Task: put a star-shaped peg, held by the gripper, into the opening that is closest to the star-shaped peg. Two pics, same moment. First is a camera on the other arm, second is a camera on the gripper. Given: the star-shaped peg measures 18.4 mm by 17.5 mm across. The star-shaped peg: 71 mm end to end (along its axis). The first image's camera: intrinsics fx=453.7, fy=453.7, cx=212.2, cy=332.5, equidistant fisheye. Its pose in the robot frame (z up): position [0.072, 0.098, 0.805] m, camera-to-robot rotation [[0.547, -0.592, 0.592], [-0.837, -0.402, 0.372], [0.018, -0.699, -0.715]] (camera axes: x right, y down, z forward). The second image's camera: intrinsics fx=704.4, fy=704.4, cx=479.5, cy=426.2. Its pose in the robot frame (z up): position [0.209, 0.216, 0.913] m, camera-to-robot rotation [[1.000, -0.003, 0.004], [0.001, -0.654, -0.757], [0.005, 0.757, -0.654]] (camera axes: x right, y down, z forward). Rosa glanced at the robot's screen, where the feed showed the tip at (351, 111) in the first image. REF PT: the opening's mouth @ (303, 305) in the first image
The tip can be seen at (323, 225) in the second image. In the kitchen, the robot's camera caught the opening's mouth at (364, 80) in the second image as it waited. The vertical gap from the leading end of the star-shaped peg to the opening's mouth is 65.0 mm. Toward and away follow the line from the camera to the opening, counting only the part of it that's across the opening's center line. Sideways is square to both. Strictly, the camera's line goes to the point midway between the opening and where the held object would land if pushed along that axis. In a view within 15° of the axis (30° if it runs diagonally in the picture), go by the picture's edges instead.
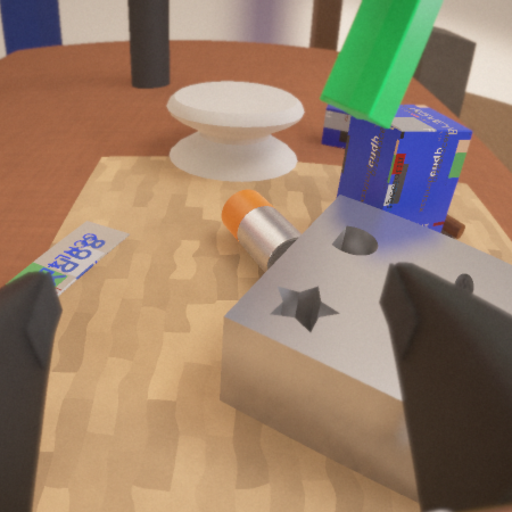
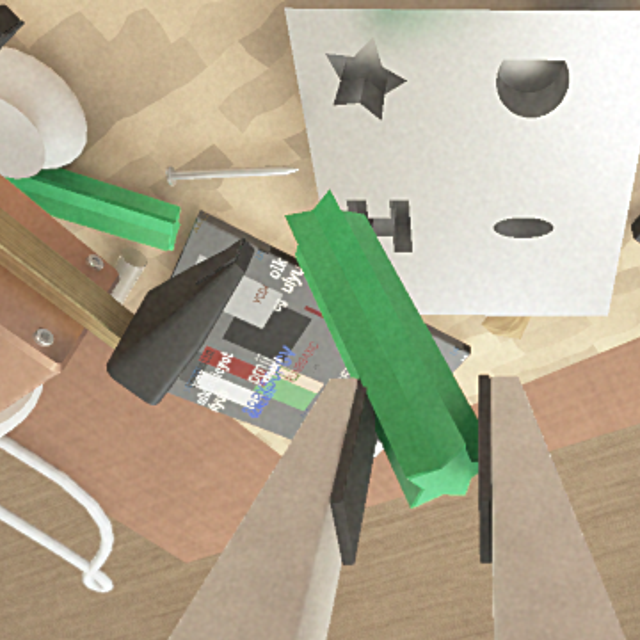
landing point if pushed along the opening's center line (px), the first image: (310, 316)
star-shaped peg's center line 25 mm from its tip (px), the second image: (361, 300)
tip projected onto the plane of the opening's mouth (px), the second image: (355, 95)
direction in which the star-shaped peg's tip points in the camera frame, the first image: [-0.35, 0.82, 0.44]

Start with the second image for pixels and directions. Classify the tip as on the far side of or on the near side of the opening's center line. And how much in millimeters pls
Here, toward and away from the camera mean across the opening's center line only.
far side, 4.8 mm

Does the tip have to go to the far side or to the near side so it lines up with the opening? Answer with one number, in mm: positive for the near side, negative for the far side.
+4.8
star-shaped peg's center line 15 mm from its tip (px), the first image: (375, 56)

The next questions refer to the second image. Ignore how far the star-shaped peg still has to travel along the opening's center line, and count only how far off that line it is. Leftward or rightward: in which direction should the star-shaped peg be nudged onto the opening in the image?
Rightward

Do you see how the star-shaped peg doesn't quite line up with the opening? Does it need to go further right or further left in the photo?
It needs to go further right.
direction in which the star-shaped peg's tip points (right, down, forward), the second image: [-0.42, -0.76, 0.49]
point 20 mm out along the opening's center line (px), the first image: (313, 254)
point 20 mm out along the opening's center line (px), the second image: (356, 113)

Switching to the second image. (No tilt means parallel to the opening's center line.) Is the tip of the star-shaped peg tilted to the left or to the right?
The tip is tilted to the left.

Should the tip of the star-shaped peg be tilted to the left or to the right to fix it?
The tip should be tilted to the right.

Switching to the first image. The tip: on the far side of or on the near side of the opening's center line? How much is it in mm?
near side, 4.0 mm

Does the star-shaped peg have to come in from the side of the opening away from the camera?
No

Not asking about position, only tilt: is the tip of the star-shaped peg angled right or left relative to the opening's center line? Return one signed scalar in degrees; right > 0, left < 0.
-14
